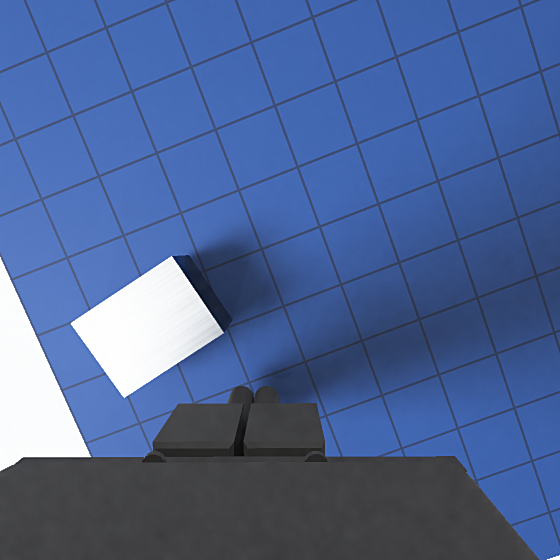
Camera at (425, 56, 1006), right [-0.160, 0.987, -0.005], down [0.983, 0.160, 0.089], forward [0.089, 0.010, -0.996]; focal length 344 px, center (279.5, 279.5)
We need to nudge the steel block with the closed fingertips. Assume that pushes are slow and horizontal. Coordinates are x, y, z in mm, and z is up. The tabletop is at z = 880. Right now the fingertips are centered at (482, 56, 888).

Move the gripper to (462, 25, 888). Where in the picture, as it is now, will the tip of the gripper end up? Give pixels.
(178, 338)

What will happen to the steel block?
It slides along with almost no turn.

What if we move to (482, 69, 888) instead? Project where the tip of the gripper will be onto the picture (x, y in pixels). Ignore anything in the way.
(290, 413)

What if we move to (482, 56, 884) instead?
(255, 403)
